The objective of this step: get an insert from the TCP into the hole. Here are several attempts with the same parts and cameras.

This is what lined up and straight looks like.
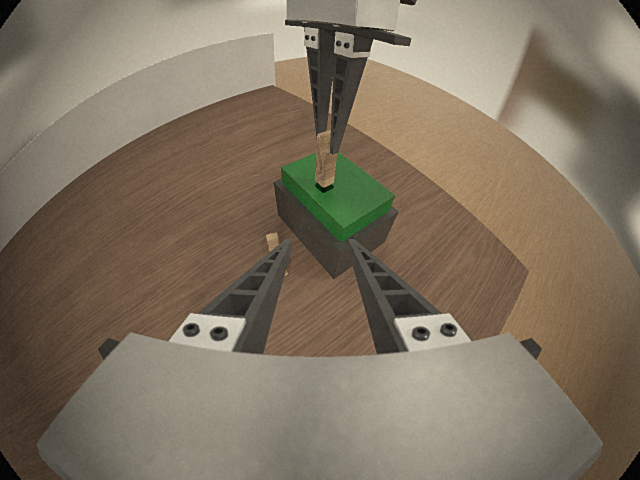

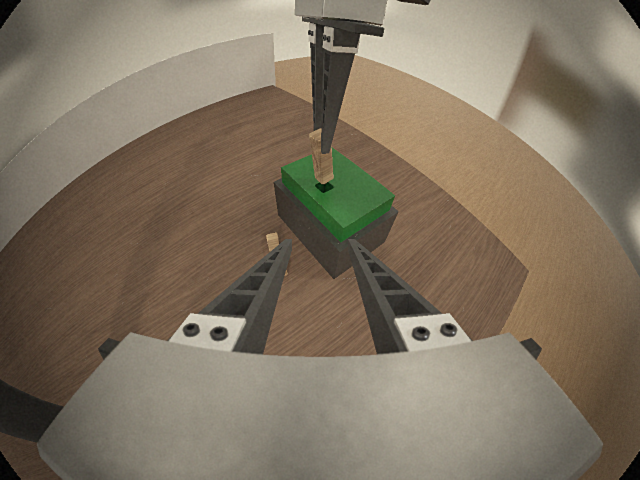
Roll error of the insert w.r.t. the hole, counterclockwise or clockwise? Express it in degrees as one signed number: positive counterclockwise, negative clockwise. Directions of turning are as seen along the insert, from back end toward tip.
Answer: -2
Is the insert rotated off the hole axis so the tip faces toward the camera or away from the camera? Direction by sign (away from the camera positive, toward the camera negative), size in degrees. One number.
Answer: 6
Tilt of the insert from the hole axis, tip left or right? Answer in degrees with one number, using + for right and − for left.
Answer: 7
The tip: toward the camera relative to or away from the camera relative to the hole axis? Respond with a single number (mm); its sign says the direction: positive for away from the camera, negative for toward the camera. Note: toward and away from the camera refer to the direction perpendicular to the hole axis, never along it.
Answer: 1.6

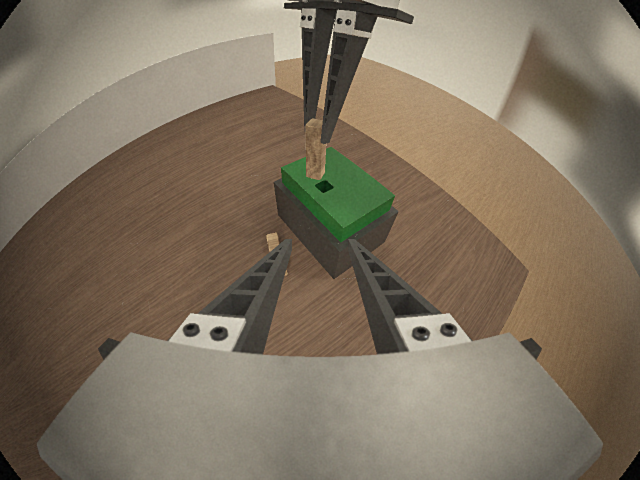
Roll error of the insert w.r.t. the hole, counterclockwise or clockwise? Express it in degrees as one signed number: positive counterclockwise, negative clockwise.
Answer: 31
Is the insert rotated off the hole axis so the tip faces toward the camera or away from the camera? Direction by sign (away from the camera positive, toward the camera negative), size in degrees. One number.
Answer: -1
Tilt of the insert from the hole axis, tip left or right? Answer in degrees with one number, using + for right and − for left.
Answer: 1
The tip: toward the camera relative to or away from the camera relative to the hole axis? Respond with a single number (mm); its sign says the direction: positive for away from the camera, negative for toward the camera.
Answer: -8.4
